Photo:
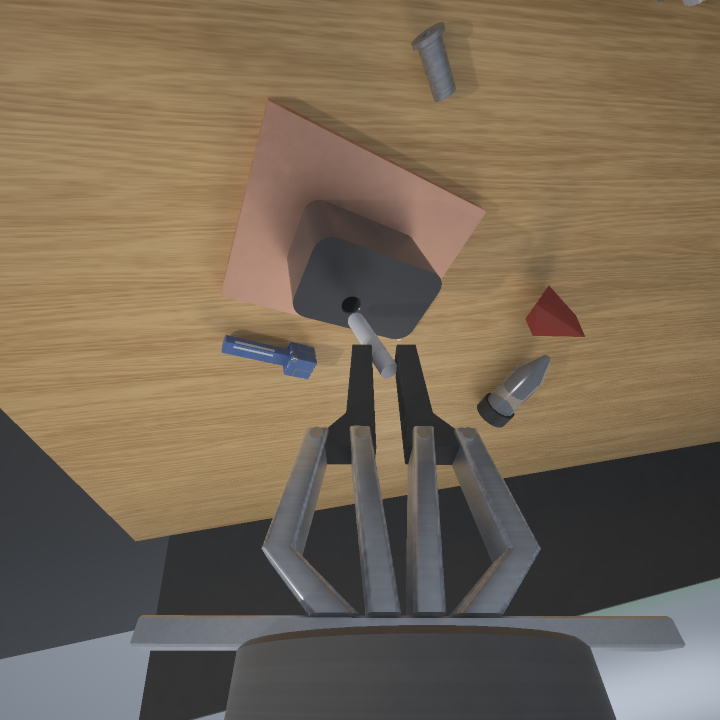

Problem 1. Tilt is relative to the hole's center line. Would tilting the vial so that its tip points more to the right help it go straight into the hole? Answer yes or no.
yes

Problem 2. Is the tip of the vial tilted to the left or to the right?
The tip is tilted to the left.

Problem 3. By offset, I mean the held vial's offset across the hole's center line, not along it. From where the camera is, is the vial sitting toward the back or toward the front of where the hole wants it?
back

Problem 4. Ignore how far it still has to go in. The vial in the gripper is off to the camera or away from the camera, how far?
Away from the camera, 3.5 mm.
